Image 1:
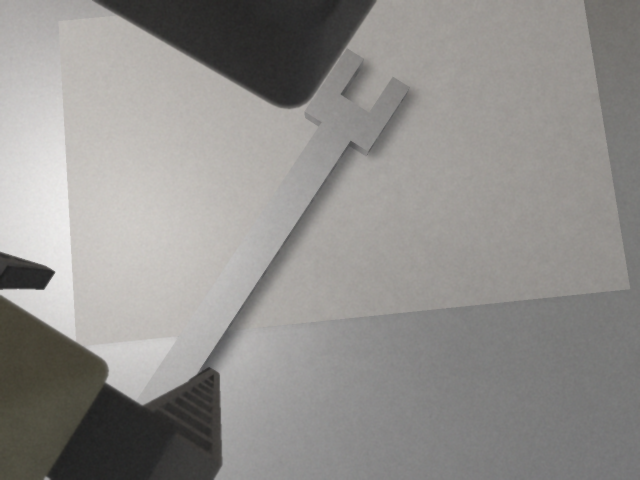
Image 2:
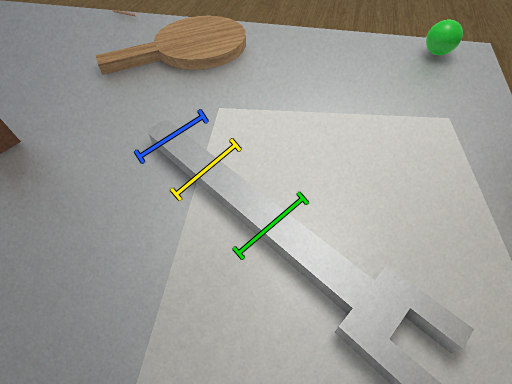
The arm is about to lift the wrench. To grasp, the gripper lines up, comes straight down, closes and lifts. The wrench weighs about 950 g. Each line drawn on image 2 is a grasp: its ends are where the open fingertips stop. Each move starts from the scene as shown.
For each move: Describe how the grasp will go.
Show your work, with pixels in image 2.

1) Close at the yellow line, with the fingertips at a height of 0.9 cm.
Open fingertips: (176, 194) and (235, 144)
Way in: clear.
The fingers overlap it by 0.5 cm from their tips.
Width at the pads: 2.5 cm
Once gripped, the pads press on it about 5° from head-on.
Weight: about 950 g
Center of mass: (274, 226), 8.4 cm horizontally from the middle of where it's gripped
That's more twist than the pads can resist.
Answer: It swings in the fingers, since they grip too far from its center of mass.

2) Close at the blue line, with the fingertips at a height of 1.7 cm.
Open fingertips: (139, 156) and (203, 116)
Way in: clear.
Between the pads: nothing. They close 0.3 cm short of it.
Answer: The fingers miss it, and close on air.
